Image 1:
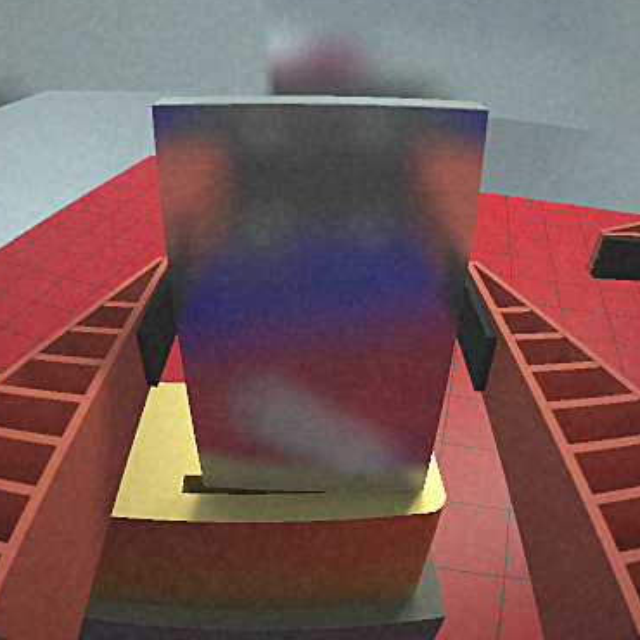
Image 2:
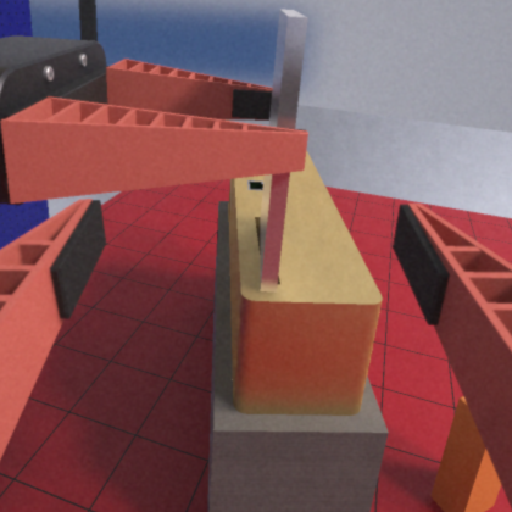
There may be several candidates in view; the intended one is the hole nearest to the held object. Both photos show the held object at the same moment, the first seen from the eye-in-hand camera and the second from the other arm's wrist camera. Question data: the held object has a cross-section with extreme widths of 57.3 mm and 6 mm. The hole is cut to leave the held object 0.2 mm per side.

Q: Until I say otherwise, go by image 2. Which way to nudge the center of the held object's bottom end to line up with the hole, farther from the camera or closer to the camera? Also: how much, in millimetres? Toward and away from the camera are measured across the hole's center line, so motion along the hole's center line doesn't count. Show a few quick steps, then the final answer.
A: Image 2: tip at [267, 252], hole at [266, 246]
Image 1: tip at [314, 483], hole at [291, 484]
Let g be the gap along the axis, d the offset away from image 2's camera, and s the offset to the right in image 2
s ≈ 0.7 mm
In image 2 it looks -2.6 mm out along the axis: 0.87 g + 0.49 d = -2.6
In image 1 it looks 5.8 mm across the axis (right is positive): -0.99 d + 0.13 s = 5.8
Solving: g = 0.3 mm, d = -5.8 mm
Final answer: farther, 5.8 mm
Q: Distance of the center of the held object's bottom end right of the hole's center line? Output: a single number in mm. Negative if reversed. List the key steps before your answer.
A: Tip at [267, 252], hole at [266, 246]
Gap along the axis ≈ 0.2 mm
Pushed straight in, it lands at [267, 253]
Its miss has a component of 1.7 px right
Scale that way ≈ 2.31 px/mm
Offset = 1.7 / 2.31 = 0.7 mm
Final answer: +0.7
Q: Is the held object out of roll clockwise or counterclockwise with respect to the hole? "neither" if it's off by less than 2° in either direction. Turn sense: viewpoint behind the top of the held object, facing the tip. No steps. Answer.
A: clockwise
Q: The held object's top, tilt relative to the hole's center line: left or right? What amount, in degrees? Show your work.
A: Tip at [267, 252]
50 mm back along its center line: [278, 141]
If it were straight, that would be at [277, 141]
The difference has a component of 1.2 px right
At about 2.56 px/mm, that's 1.2 / 2.56 = 0.5 mm
Its top leans asin(0.5 / 50) = 1° that way, so its tip points left
Final answer: right, 1°
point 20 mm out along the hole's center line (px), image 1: [290, 434]
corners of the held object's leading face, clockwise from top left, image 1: [207, 469], [420, 473], [423, 490], [204, 486]
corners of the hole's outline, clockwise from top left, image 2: [254, 216], [267, 217], [280, 284], [263, 283]
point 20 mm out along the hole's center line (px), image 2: [269, 205]
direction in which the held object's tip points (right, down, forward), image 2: [-0.07, 0.93, 0.36]
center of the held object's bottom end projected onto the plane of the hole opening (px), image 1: [314, 483]
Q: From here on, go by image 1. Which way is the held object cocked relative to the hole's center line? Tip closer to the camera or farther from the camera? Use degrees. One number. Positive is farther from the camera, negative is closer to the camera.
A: -1
